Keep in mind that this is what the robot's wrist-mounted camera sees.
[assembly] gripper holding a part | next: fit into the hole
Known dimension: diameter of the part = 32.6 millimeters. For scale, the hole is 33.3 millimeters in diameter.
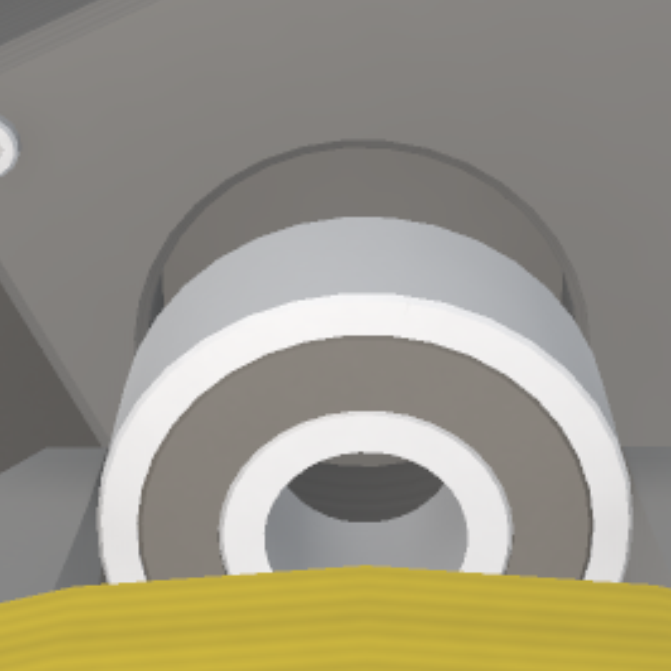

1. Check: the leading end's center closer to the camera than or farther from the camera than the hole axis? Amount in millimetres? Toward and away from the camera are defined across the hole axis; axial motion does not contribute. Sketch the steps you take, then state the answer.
Leading end at [365, 444], hole at [362, 357]
Gap along the axis ≈ 18.3 mm
Pushed straight in, it lands at [364, 325]
Its miss has a component of 32.0 px closer to the camera
Scale that way ≈ 11.68 px/mm
Offset = 32.0 / 11.68 = 2.7 mm
Final answer: 2.7 mm closer
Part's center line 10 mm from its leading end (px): [366, 525]
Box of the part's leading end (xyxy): [121, 217, 607, 641]
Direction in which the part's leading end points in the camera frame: [-0.02, -0.50, 0.87]
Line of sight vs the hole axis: 27 degrees
